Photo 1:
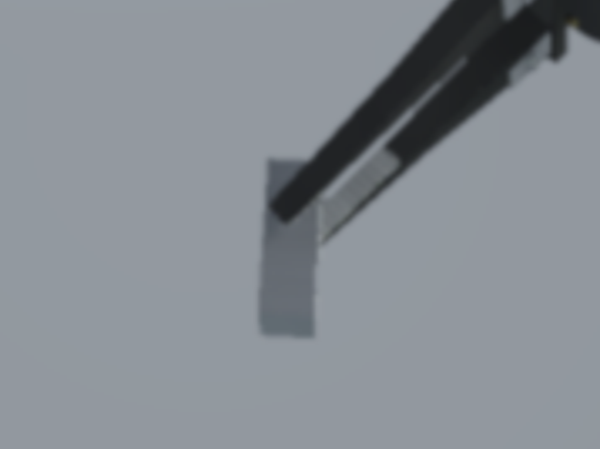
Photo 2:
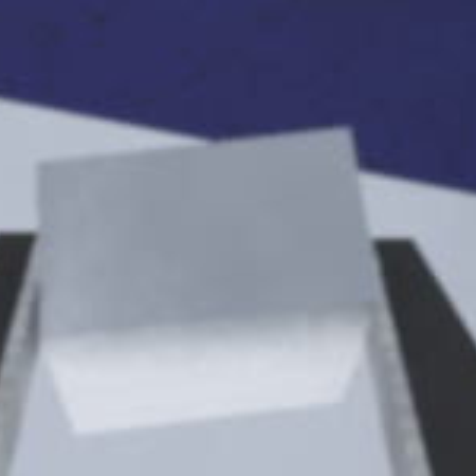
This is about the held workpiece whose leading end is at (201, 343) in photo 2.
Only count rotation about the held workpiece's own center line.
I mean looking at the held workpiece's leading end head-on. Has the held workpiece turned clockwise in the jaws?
yes
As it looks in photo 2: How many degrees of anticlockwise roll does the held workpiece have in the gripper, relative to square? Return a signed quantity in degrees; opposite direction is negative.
7
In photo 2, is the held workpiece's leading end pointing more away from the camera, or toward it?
away
